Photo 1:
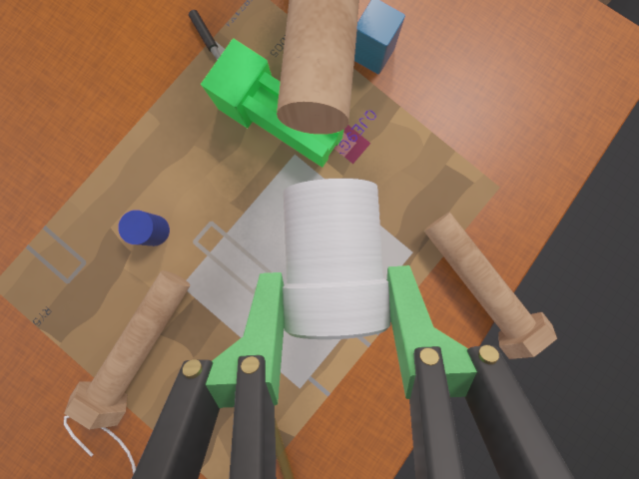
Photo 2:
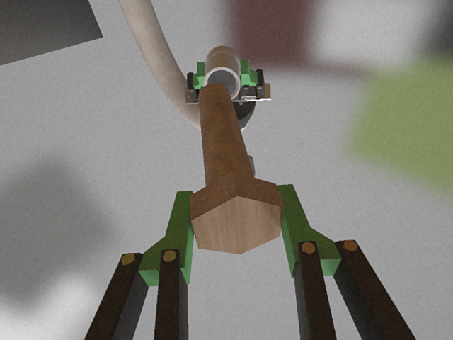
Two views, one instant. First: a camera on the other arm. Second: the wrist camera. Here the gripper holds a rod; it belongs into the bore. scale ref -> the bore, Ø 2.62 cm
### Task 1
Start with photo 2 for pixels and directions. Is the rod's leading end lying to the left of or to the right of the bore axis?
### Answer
left
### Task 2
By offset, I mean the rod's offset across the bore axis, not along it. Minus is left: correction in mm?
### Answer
5.2 mm
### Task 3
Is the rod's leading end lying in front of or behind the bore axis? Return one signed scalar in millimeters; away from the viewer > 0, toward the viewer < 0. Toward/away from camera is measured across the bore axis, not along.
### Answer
-1.3
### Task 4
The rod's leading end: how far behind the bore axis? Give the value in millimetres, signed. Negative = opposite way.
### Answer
-1.3
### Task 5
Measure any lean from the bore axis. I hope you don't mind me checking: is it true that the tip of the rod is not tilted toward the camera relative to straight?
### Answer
Yes
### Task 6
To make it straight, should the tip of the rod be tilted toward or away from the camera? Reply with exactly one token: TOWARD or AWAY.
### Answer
TOWARD
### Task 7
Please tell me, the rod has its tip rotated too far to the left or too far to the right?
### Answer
Too far to the left.
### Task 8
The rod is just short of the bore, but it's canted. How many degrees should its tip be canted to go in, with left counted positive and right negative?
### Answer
-8°
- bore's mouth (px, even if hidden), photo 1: (330, 190)
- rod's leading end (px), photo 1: (312, 119)
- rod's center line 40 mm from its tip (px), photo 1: (322, 16)
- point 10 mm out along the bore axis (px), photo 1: (328, 162)
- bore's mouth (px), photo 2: (221, 85)
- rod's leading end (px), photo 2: (214, 98)
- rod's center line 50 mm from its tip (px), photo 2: (221, 133)
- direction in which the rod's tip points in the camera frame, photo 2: [-0.14, -0.67, 0.73]
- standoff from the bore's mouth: 26.8 mm
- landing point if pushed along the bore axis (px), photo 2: (216, 83)
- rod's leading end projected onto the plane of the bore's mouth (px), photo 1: (316, 192)
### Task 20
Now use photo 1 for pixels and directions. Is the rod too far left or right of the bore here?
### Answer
left
